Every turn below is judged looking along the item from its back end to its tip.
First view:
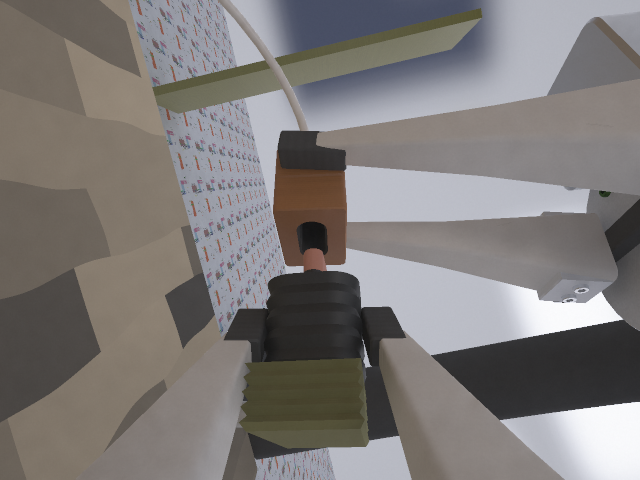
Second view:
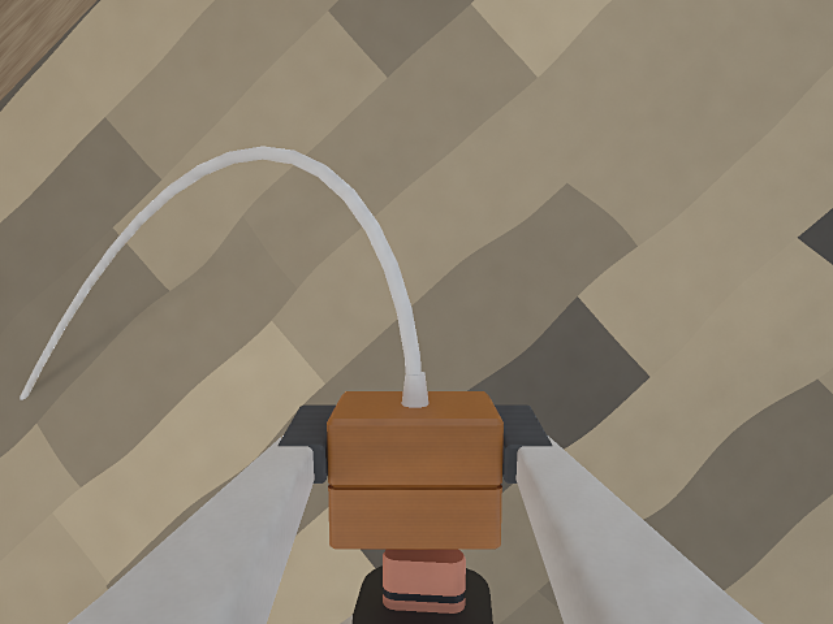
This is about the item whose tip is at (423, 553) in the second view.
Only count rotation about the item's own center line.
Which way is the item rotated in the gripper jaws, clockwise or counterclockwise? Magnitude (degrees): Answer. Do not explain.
Counterclockwise, 8 degrees
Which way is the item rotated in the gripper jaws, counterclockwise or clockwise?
Counterclockwise
